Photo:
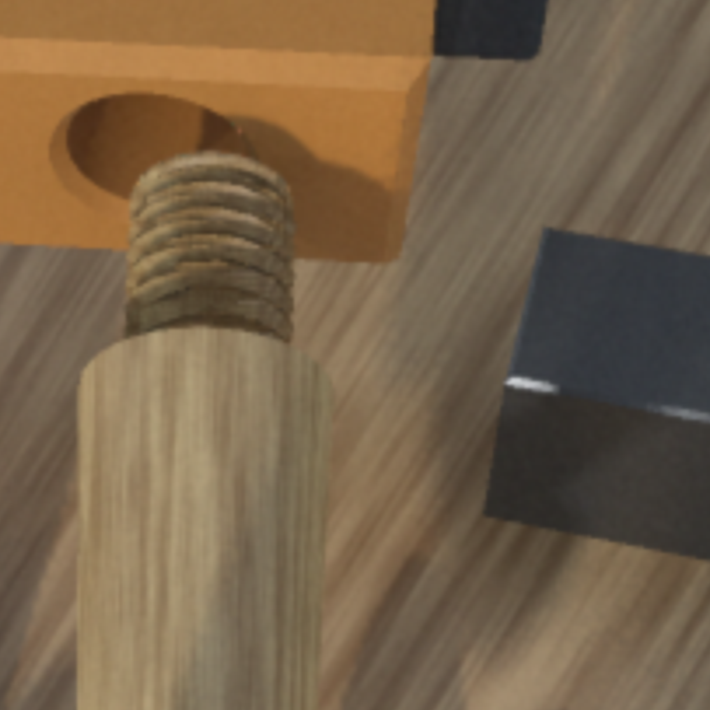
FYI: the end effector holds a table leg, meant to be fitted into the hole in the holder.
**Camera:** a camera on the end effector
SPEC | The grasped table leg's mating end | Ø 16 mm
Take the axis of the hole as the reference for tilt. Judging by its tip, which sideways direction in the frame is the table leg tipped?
Left
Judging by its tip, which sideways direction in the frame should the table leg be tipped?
Right
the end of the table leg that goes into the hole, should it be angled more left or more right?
right
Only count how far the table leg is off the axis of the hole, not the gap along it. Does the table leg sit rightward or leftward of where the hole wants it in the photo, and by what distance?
Rightward, 5.8 mm
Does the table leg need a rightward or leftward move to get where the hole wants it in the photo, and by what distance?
Leftward, 5.8 mm
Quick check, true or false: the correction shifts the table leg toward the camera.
False
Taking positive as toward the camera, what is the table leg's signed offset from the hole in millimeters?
+3.9 mm
